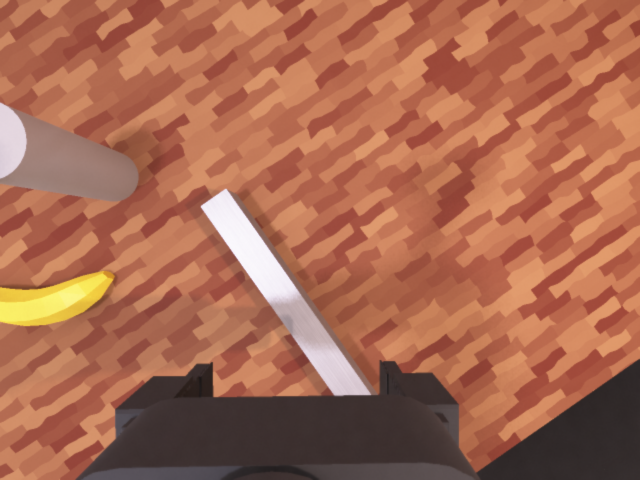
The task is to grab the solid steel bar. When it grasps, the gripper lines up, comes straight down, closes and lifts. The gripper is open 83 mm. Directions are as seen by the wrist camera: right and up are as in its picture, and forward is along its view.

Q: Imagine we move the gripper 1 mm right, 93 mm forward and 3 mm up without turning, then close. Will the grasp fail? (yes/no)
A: yes

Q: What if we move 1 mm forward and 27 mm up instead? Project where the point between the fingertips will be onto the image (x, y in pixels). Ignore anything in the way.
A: [296, 329]

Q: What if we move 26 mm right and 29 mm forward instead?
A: [343, 359]

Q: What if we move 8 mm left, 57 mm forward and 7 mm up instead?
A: [291, 333]
